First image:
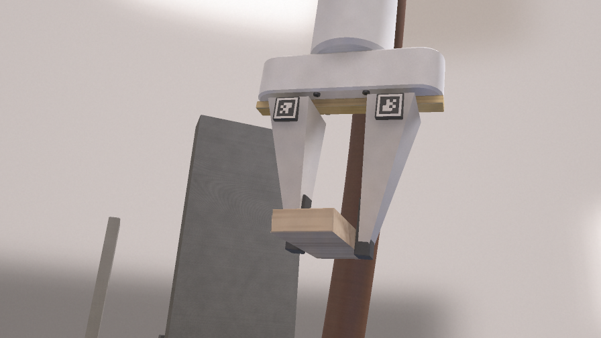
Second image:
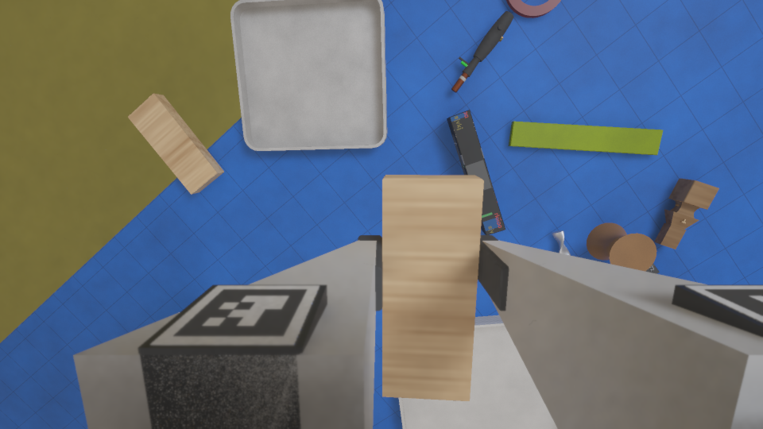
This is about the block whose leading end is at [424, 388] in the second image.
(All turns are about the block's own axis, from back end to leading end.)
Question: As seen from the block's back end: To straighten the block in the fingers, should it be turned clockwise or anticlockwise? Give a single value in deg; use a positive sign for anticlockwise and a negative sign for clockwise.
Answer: 4
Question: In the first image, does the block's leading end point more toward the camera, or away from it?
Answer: Toward
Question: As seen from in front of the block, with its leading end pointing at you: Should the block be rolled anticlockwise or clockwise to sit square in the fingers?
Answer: Clockwise
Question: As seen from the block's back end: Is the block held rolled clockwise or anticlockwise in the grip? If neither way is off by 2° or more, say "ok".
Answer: Clockwise
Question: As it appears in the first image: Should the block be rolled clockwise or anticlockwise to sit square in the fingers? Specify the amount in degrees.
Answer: Clockwise, 4°
